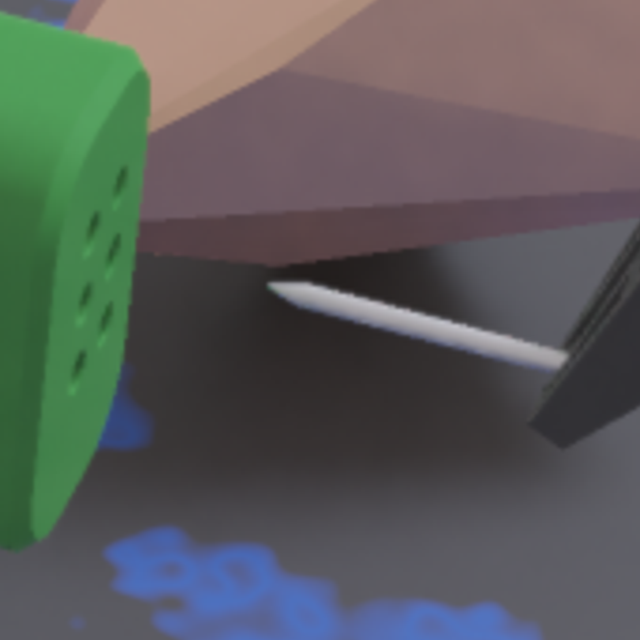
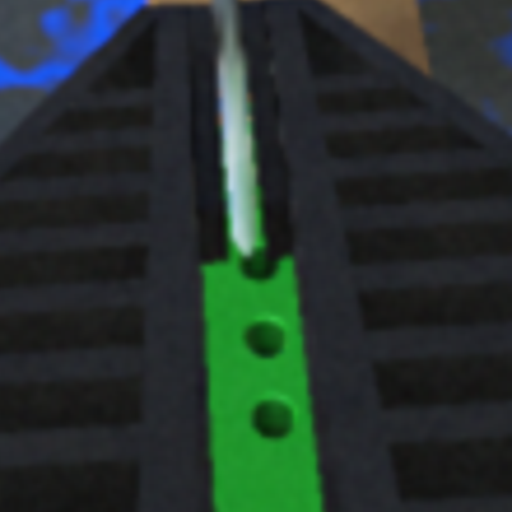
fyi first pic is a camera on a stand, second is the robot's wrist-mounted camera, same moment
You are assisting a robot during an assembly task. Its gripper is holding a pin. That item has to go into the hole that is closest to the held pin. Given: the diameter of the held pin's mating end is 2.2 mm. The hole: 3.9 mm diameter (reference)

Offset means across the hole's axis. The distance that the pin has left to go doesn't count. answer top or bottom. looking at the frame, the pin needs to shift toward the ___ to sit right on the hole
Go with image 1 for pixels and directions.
bottom
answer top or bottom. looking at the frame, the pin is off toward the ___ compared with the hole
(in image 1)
top
